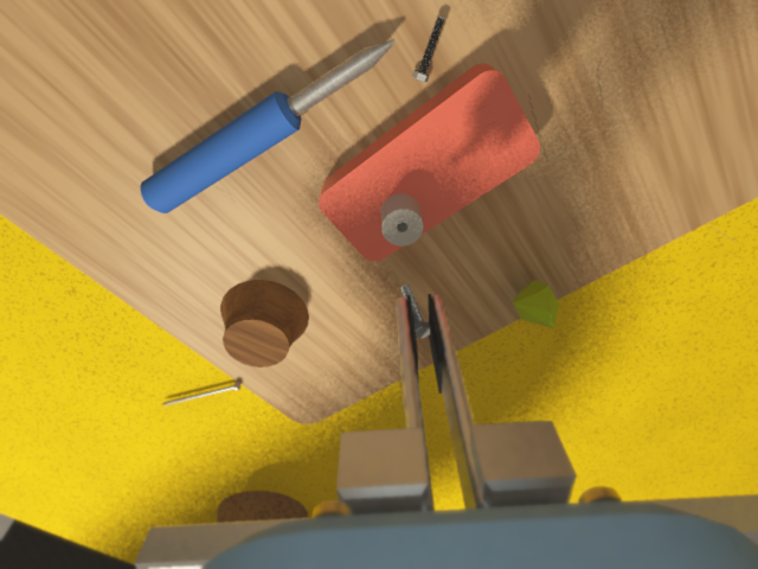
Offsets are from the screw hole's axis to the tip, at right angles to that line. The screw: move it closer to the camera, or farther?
Closer

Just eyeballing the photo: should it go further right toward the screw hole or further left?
It should go further right.

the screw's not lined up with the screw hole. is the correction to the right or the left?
to the right

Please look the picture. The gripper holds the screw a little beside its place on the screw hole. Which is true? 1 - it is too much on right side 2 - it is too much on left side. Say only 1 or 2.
2

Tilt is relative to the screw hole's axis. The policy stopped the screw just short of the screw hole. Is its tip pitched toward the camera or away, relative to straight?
Its tip is pitched toward the camera.

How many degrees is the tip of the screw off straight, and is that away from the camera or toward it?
9°, toward the camera

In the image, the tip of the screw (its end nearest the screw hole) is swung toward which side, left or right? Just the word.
left

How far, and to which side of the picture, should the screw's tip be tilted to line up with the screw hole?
10° to the right
